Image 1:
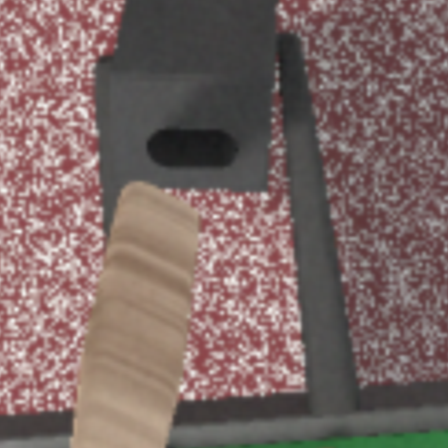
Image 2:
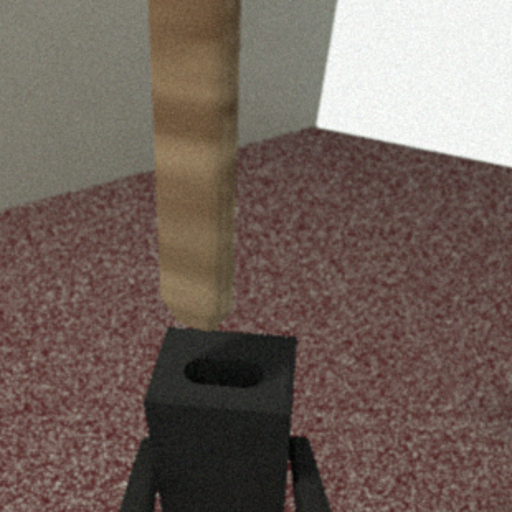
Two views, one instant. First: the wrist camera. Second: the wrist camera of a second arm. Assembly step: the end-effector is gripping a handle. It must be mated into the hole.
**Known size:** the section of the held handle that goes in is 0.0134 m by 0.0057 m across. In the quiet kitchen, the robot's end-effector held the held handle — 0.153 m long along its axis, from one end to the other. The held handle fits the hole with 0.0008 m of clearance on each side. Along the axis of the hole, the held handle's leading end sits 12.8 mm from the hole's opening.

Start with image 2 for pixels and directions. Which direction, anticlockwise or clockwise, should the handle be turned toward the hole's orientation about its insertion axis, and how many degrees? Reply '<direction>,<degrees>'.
anticlockwise,25.7

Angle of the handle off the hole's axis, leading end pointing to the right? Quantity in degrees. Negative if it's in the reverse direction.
-2.8

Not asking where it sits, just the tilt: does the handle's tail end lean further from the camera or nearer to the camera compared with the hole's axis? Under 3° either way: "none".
Further

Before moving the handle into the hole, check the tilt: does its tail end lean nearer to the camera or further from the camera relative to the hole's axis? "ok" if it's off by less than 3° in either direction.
Further

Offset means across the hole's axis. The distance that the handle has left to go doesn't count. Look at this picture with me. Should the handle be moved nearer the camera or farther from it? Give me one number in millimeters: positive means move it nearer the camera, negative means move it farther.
-1.1 mm
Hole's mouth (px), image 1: (192, 148)
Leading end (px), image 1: (161, 201)
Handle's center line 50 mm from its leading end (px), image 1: (136, 339)
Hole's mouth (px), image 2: (223, 372)
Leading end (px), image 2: (196, 322)
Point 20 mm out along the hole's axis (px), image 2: (220, 281)
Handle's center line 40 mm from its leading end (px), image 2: (194, 51)
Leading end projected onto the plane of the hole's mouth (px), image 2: (200, 377)
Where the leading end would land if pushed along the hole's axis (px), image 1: (167, 158)

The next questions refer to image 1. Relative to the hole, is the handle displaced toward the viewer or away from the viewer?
Away from the viewer

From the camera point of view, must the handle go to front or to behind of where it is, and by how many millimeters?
To front, 2.3 mm

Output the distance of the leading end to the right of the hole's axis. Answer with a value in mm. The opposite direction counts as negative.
-3.7
